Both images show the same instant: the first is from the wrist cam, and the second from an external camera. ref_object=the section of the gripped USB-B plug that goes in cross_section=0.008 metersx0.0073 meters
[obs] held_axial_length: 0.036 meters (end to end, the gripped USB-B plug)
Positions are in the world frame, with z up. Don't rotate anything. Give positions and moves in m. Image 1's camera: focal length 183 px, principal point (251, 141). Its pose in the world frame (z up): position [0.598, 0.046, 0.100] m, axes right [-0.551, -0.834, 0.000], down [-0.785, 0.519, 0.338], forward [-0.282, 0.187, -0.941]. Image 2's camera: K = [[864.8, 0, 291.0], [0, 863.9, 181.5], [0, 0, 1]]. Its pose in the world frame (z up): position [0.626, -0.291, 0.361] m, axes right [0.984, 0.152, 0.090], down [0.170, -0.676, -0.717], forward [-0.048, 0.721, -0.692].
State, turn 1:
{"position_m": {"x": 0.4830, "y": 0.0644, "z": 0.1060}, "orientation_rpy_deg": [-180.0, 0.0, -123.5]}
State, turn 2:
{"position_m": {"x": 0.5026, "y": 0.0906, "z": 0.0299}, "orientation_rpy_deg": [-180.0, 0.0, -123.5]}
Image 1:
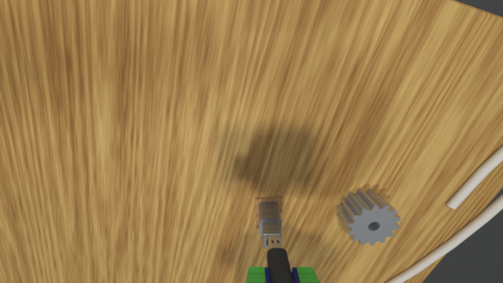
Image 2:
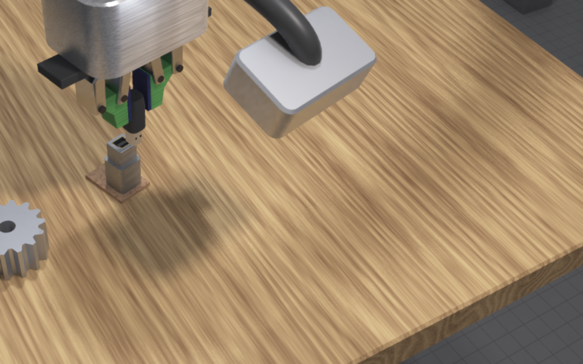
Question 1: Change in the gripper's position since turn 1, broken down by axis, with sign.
{"x": 0.0196, "y": 0.0262, "z": -0.0761}
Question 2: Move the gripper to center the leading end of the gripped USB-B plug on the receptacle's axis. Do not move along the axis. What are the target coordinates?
{"x": 0.4919, "y": 0.0972, "z": 0.0299}
